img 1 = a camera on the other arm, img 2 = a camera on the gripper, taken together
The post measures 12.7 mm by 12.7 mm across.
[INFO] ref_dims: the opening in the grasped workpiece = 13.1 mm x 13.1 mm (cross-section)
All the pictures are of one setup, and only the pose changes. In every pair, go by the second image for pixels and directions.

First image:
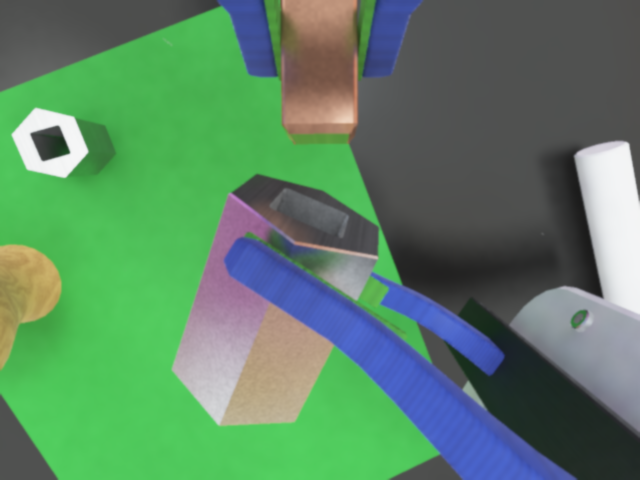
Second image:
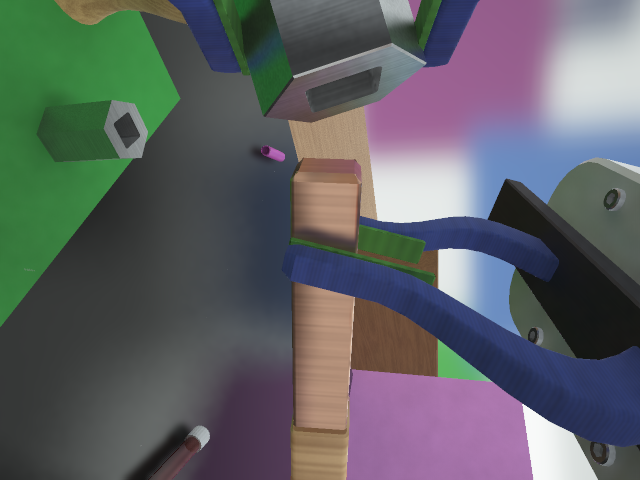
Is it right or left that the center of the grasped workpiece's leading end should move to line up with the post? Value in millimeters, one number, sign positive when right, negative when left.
-2.5
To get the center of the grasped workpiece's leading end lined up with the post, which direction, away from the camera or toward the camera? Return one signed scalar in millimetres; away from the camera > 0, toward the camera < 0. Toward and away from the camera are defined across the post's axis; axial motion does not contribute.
-1.5
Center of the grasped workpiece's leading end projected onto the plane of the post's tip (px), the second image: (341, 163)

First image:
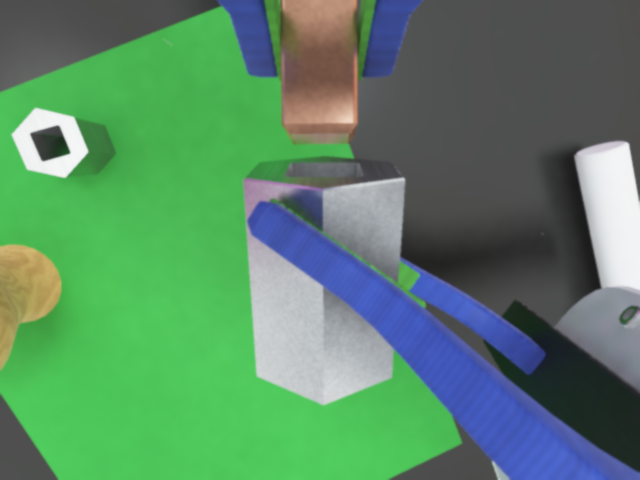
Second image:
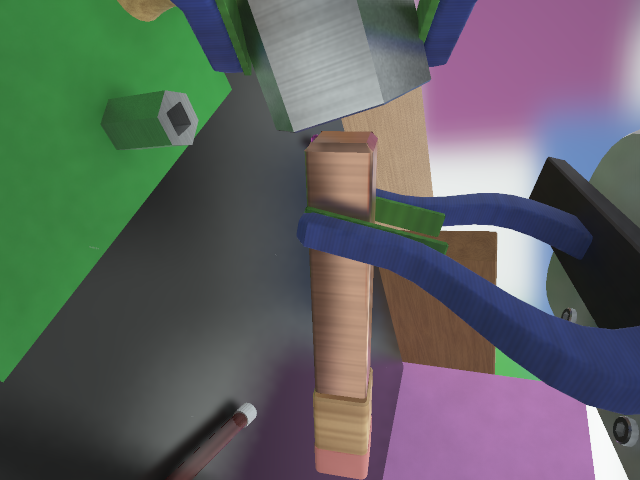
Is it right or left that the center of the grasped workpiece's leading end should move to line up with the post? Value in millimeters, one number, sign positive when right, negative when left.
-1.2
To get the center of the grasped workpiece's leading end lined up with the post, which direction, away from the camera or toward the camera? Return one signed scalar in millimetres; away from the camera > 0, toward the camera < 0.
0.8
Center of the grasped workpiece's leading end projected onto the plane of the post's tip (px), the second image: (349, 137)
